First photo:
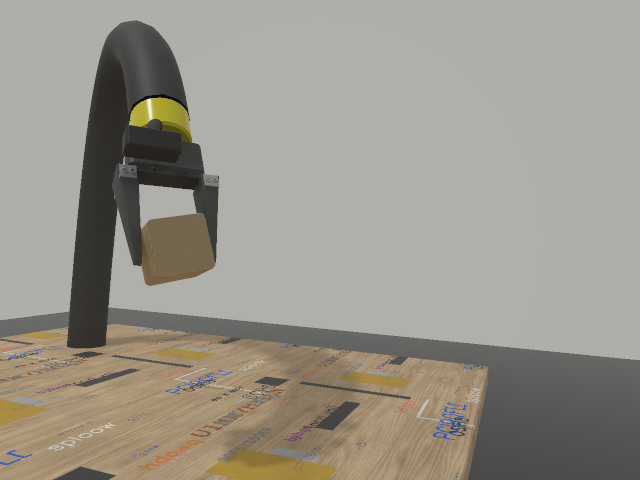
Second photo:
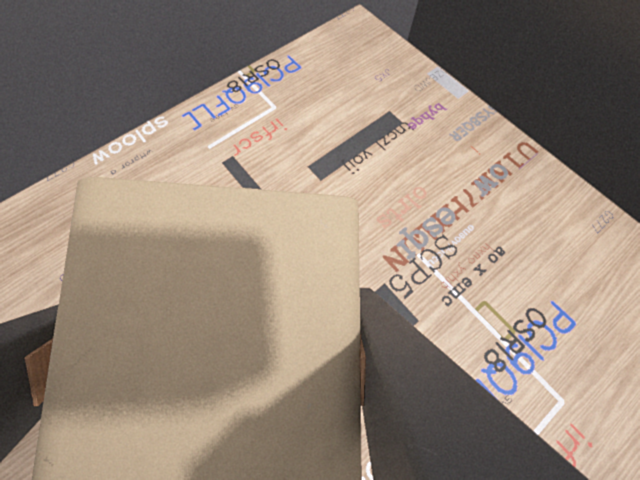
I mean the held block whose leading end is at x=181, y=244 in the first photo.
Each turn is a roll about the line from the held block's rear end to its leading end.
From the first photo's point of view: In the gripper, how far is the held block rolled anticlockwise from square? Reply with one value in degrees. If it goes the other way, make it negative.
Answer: 12
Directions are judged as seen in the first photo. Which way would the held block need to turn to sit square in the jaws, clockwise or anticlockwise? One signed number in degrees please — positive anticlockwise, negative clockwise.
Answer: -12
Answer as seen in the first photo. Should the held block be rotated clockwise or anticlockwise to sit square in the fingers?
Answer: clockwise
